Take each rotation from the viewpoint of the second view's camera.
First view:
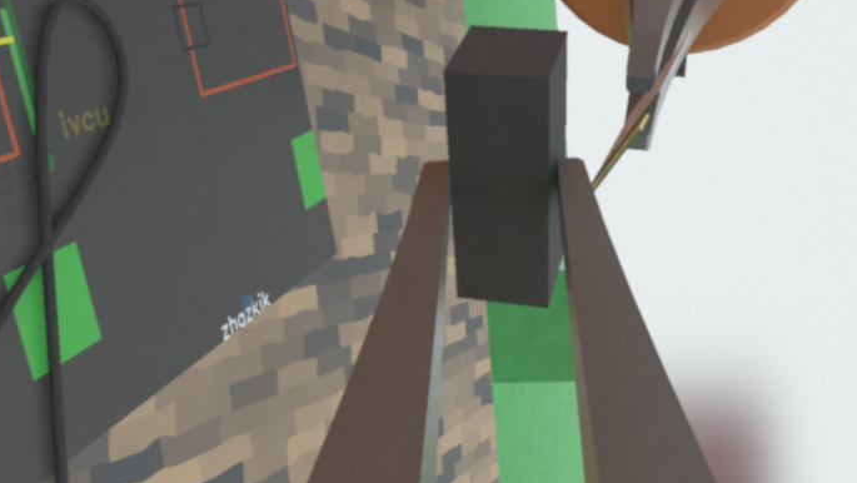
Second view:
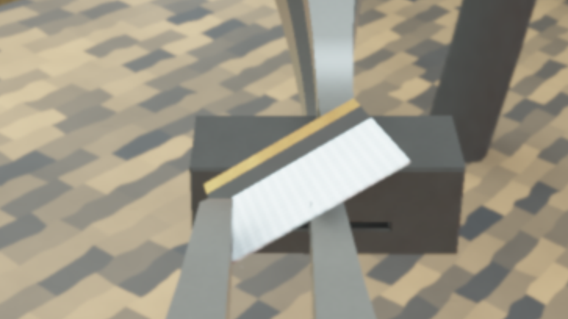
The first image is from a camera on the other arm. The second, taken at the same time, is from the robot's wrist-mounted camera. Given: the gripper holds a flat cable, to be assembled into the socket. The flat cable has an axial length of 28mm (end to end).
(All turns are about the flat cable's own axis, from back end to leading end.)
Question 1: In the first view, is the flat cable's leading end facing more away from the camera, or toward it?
Toward
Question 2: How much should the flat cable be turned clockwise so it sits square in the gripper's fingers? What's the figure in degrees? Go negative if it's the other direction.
29
